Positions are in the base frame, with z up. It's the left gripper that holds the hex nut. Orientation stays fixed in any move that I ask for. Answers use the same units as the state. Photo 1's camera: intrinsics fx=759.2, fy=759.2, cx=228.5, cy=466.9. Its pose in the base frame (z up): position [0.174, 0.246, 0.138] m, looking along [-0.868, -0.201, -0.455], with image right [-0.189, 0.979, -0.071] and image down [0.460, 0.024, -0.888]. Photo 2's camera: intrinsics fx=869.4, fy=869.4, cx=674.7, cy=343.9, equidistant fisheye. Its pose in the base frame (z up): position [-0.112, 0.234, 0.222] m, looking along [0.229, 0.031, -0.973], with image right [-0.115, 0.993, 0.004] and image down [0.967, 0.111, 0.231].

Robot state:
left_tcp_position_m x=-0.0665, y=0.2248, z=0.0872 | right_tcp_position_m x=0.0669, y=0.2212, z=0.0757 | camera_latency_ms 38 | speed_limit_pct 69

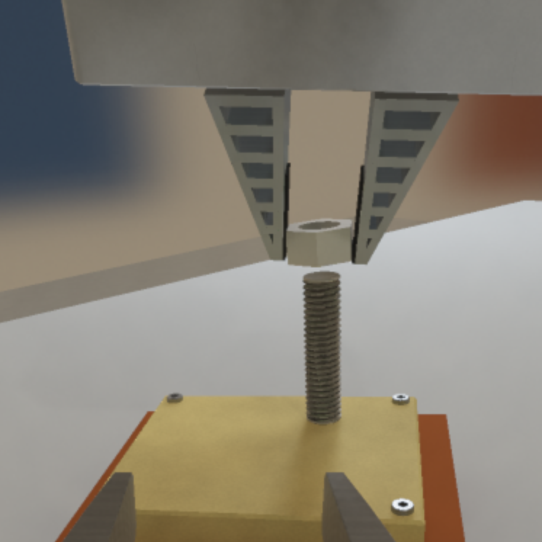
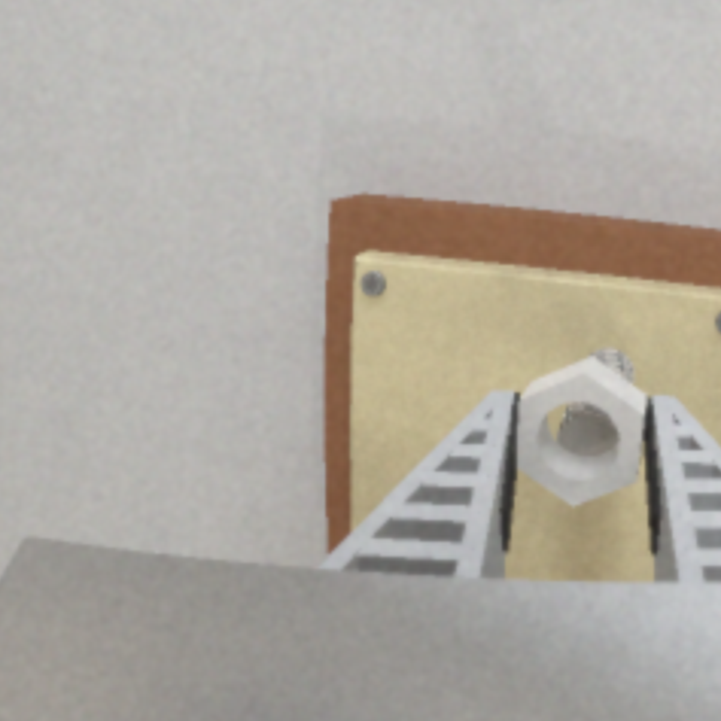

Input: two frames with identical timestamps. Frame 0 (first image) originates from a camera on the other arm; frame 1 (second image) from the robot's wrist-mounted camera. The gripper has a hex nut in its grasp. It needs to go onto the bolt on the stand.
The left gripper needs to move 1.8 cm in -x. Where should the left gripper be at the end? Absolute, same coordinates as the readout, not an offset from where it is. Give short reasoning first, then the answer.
Now at x=-0.0665, y=0.2248, z=0.0872
Move by x=-0.0180, y=0.0000, z=0.0000
x: -0.0665 - 0.0180 = -0.0845
y: 0.2248 + 0.0000 = 0.2248
z: 0.0872 + 0.0000 = 0.0872
So: x=-0.0845, y=0.2248, z=0.0872
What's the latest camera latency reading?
38 ms
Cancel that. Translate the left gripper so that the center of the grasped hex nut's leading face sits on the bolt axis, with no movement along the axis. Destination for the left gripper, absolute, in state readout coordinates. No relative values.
x=-0.0608, y=0.2255, z=0.0872
